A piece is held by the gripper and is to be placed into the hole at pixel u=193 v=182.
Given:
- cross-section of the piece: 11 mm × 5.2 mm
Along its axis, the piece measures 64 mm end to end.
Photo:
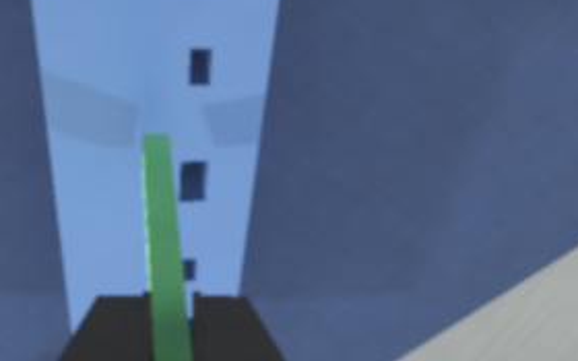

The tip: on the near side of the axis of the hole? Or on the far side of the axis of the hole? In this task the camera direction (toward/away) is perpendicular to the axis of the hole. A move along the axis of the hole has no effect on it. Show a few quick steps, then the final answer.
Tip at [155, 157], hole at [193, 182]
Gap along the axis ≈ 7.2 mm
Pushed straight in, it lands at [153, 133]
Its miss has a component of 53.3 px to the near side
Scale that way ≈ 3.62 px/mm
Offset = 53.3 / 3.62 = 14.7 mm
Answer: Near side
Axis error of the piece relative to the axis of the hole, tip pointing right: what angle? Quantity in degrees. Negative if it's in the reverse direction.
0
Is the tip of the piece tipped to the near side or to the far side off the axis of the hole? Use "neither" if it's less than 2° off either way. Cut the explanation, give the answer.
Far side
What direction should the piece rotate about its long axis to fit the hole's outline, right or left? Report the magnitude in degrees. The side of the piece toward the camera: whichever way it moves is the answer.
Right, 1°
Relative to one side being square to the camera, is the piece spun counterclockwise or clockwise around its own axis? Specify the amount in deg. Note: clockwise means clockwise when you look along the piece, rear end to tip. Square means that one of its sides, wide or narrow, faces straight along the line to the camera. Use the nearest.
Clockwise, 3°
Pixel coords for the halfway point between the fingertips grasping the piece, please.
[171, 333]
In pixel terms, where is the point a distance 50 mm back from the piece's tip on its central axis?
[169, 335]
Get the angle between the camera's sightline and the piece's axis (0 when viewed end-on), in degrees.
32°
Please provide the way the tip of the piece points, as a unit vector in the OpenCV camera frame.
[-0.07, -0.68, 0.72]
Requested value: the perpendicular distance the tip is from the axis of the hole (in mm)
16.3 mm
